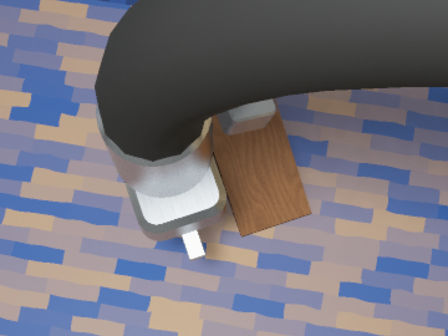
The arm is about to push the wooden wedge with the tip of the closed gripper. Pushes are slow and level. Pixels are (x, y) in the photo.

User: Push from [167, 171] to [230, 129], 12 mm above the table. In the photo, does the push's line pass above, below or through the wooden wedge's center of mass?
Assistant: Above it

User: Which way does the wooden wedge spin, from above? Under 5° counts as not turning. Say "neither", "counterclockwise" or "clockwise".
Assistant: clockwise
